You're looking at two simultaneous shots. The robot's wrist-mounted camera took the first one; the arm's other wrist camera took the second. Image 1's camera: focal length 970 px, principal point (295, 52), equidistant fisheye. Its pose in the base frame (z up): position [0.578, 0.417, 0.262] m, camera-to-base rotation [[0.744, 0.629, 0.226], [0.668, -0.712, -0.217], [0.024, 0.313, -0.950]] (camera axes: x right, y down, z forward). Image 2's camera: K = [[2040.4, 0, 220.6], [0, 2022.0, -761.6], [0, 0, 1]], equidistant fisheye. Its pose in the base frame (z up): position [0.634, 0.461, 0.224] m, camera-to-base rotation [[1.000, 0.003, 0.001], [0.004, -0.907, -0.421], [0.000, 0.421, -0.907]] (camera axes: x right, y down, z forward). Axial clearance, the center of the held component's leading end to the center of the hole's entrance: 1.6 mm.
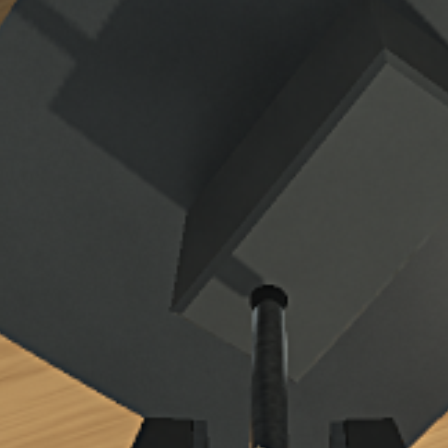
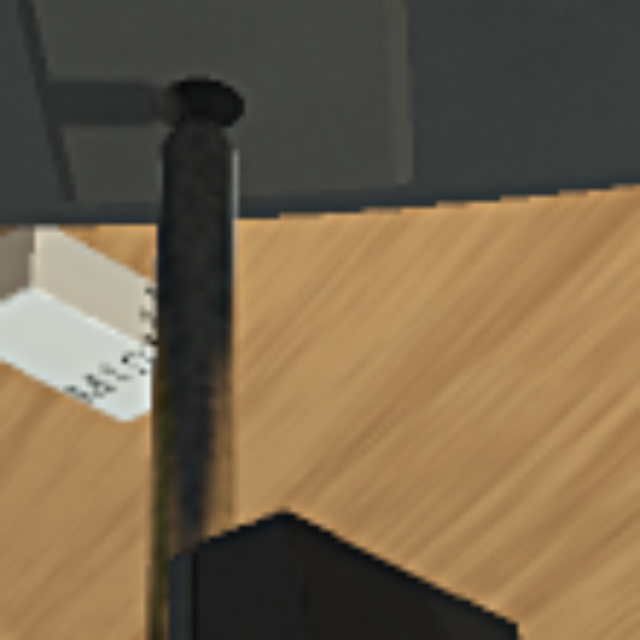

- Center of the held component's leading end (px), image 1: (268, 304)
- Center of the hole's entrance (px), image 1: (268, 300)
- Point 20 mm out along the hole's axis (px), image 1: (268, 376)
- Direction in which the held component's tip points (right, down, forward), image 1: [-0.02, -0.31, 0.95]
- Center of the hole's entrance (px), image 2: (199, 107)
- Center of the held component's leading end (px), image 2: (196, 121)
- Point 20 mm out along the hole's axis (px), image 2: (196, 344)
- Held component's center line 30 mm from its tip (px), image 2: (192, 499)
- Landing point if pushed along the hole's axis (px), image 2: (197, 104)
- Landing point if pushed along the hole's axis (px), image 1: (268, 299)
